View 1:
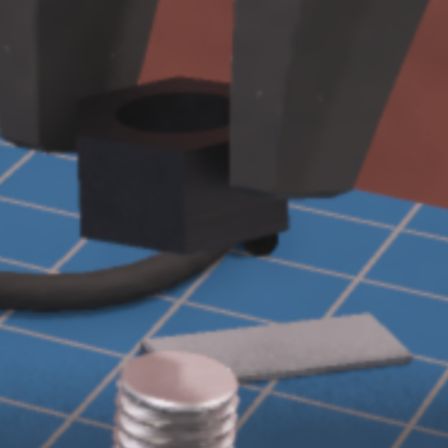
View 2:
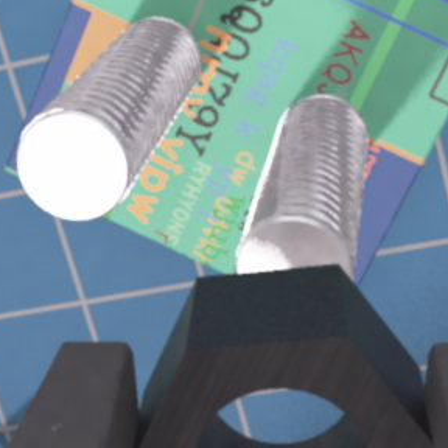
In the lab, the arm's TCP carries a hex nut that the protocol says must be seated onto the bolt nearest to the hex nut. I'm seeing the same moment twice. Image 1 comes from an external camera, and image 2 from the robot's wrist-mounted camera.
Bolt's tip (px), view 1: [178, 377]
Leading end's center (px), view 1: [183, 214]
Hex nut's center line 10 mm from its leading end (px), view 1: [181, 139]
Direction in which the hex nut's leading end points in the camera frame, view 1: [0.08, 0.92, 0.38]
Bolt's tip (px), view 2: [293, 272]
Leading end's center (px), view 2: [280, 377]
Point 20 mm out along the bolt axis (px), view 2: [273, 364]
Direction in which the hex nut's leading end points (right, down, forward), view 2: [0.01, -0.22, 0.98]
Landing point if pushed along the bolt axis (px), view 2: [302, 269]
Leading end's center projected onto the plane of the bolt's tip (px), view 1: [169, 375]
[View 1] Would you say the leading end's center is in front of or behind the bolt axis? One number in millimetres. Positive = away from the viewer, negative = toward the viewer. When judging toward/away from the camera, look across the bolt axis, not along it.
0
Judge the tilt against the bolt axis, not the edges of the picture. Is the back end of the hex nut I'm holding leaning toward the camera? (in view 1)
No.
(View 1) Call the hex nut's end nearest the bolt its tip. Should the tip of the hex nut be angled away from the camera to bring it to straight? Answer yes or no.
yes
